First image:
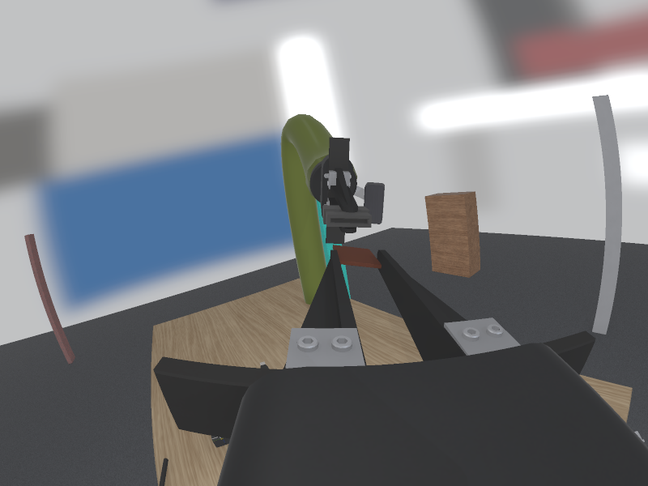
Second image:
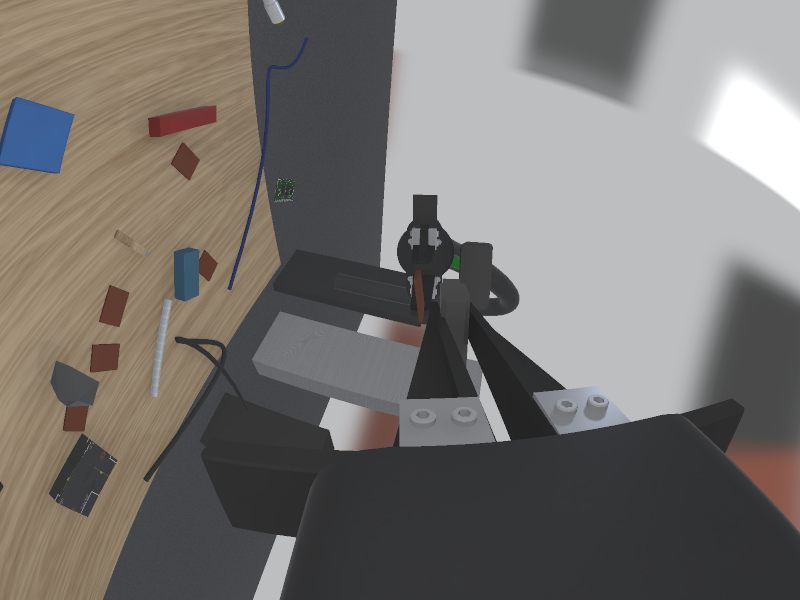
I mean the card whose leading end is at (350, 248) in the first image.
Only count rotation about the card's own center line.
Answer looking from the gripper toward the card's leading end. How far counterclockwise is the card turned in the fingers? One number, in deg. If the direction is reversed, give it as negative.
-8
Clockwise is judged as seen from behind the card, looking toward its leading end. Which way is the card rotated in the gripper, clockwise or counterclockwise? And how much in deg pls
clockwise, 8 degrees
